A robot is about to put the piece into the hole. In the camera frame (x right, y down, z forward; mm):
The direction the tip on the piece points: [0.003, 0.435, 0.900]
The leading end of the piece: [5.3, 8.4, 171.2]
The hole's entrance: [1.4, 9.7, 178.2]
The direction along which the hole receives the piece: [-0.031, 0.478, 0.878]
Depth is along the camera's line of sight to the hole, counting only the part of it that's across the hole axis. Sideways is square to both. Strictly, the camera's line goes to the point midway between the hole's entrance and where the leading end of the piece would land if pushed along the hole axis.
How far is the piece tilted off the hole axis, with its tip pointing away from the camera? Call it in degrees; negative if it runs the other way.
3
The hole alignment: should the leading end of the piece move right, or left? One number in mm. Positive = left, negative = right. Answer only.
3.9
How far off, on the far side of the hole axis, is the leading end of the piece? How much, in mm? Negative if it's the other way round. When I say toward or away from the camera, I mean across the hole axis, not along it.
-1.8
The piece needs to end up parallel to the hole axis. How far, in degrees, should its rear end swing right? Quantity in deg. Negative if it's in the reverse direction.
2
